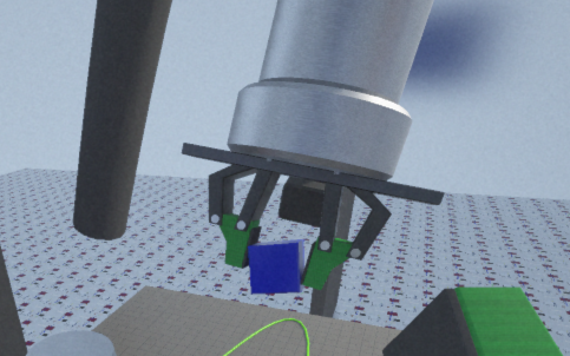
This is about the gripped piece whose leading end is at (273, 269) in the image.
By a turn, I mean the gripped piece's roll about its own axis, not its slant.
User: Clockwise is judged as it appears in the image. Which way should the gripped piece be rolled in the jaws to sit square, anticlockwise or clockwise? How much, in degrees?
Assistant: Clockwise, 18 deg
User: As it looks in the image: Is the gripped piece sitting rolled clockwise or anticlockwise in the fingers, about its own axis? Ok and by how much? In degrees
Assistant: Anticlockwise, 18 deg
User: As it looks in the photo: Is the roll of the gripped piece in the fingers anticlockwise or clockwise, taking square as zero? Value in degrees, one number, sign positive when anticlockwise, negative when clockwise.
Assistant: 18
